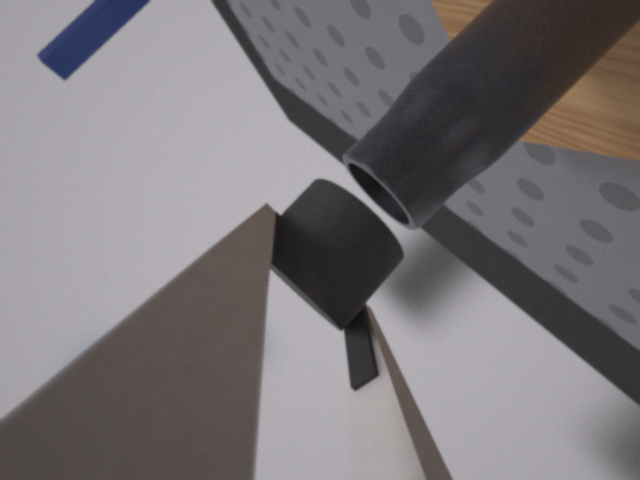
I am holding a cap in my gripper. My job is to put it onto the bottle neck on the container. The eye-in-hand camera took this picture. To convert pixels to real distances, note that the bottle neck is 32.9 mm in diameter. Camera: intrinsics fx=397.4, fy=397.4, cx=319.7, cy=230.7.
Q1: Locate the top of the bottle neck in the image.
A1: (378, 194)
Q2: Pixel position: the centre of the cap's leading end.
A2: (357, 220)
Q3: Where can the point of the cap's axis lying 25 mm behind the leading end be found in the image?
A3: (303, 279)
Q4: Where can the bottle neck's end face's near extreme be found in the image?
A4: (385, 186)
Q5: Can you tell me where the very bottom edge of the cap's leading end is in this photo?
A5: (400, 260)
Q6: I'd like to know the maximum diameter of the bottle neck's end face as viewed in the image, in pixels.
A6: 100 px
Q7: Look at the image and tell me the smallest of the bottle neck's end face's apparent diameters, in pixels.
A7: 20 px
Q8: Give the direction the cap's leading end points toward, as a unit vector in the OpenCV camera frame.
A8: [0.67, -0.72, 0.19]
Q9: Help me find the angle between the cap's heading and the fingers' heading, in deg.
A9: 63 degrees
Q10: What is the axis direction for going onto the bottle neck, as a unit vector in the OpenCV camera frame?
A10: [0.72, -0.70, 0.03]
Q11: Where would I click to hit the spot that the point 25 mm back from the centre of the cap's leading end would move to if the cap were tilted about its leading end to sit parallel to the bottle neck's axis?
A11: (300, 276)
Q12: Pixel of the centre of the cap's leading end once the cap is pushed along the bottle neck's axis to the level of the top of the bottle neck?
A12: (380, 197)
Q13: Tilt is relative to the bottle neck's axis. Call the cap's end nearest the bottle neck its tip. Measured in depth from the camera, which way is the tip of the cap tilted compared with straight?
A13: Away from the camera
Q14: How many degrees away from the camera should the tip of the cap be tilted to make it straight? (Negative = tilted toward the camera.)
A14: -9°
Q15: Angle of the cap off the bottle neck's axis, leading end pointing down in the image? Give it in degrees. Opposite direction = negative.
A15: -3
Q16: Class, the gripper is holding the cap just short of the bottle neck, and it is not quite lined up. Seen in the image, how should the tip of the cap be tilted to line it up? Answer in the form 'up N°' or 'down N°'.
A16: down 3°
